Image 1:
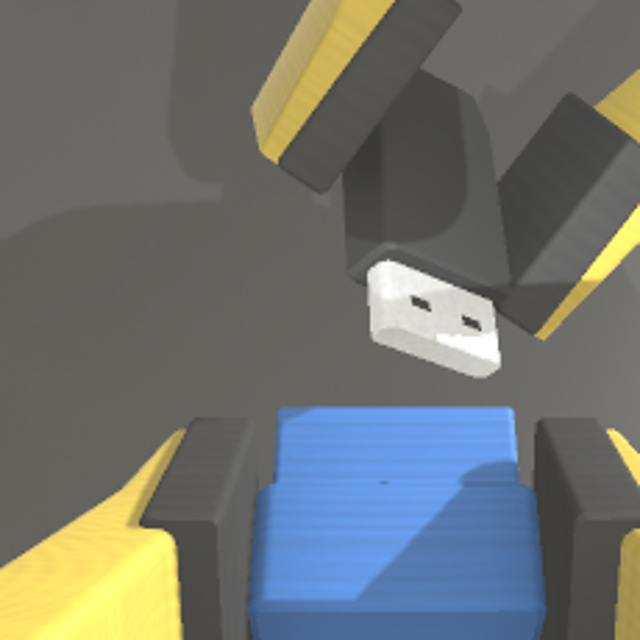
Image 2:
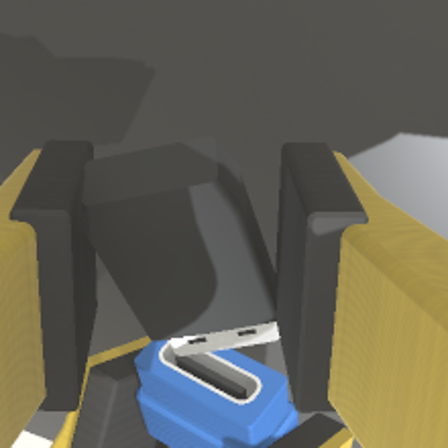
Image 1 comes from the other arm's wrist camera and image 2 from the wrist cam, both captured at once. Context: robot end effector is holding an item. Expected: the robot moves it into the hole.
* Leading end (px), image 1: (437, 353)
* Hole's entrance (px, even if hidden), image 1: (395, 440)
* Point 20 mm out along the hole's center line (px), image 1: (394, 302)
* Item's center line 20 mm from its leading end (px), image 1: (424, 213)
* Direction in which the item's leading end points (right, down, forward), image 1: [0.05, 0.82, -0.56]
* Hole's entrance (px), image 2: (209, 370)
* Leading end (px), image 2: (227, 338)
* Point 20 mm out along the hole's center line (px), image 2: (195, 297)
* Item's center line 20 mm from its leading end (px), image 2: (194, 268)
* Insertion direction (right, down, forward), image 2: [0.11, 0.80, 0.59]
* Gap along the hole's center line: 12.5 mm
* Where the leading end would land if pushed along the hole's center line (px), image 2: (234, 381)
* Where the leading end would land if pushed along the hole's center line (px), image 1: (441, 442)
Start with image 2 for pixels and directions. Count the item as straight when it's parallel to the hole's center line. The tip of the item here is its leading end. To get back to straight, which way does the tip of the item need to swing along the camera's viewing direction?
Toward the camera
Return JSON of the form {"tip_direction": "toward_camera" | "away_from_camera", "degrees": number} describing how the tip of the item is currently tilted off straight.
{"tip_direction": "away_from_camera", "degrees": 5}
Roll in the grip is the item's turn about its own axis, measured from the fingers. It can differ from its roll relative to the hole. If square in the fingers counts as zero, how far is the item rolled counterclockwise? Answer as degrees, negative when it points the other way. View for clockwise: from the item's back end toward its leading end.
2
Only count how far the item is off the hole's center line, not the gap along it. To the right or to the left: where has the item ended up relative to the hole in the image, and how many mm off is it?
To the right, 3.8 mm
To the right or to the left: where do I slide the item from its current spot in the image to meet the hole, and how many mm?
To the left, 3.8 mm
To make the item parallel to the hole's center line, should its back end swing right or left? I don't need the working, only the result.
Right
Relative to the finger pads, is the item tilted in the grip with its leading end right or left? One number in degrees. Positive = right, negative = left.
16
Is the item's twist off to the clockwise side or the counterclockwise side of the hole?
counterclockwise
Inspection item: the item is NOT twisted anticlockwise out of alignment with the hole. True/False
False
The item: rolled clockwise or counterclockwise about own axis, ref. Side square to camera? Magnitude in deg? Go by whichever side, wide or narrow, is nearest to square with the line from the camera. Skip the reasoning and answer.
Clockwise, 19 degrees
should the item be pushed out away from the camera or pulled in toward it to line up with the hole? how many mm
pushed out away from the camera, 3.1 mm
